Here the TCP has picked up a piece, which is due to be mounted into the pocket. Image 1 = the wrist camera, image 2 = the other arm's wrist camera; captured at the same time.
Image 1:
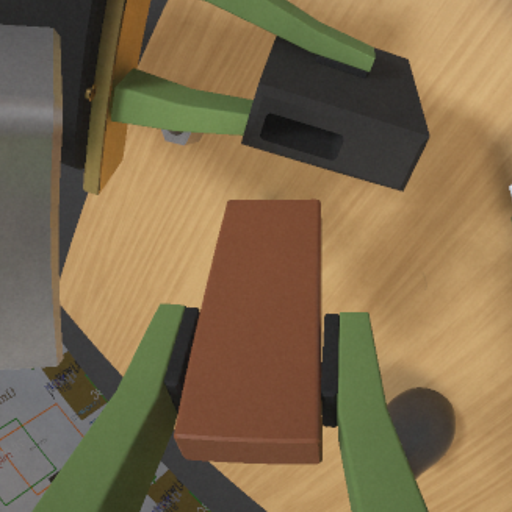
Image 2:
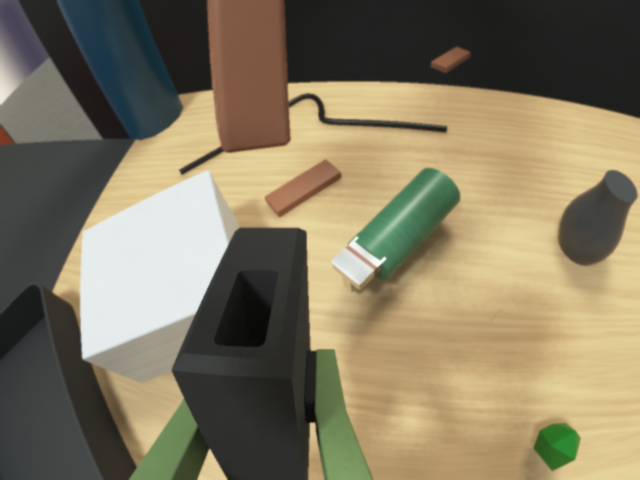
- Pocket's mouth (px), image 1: (301, 137)
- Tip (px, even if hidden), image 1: (274, 212)
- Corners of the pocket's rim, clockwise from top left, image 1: (267, 112), (345, 136), (335, 161), (258, 138)
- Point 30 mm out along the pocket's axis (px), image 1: (290, 215)
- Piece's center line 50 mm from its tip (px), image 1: (249, 438)
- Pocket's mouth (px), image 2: (249, 303)
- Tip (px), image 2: (247, 136)
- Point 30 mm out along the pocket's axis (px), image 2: (227, 107)
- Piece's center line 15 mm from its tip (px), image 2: (238, 9)
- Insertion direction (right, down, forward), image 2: [0.00, 0.88, 0.47]
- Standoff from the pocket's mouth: 2.7 cm
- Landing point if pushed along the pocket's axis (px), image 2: (265, 315)
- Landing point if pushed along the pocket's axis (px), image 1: (287, 144)
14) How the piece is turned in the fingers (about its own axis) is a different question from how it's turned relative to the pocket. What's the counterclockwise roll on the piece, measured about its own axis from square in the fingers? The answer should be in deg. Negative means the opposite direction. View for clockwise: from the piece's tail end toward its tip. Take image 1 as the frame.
0
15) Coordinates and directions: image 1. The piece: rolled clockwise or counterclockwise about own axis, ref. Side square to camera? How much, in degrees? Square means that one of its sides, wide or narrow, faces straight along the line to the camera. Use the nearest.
Counterclockwise, 10°
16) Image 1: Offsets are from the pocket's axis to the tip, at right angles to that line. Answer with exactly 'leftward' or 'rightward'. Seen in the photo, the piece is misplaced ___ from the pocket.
leftward
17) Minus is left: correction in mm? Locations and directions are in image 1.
3 mm
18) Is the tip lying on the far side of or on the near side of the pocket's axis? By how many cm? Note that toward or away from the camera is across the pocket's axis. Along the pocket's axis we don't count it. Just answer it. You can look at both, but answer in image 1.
Far side, 0.3 cm
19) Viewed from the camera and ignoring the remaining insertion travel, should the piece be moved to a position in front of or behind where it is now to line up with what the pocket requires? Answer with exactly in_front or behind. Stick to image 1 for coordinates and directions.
in_front
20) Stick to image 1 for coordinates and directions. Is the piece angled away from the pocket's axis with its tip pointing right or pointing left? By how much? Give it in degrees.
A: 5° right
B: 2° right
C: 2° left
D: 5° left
C
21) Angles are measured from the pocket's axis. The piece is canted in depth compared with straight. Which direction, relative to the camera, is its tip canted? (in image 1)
Away from the camera
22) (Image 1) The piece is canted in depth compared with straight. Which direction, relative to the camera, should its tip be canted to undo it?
Toward the camera
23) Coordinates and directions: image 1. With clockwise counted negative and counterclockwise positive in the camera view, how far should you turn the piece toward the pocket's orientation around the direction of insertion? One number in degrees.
-19°
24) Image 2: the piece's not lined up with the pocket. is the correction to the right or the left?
to the left
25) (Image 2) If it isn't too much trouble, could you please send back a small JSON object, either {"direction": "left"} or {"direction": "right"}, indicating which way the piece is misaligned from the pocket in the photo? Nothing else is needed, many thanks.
{"direction": "right"}
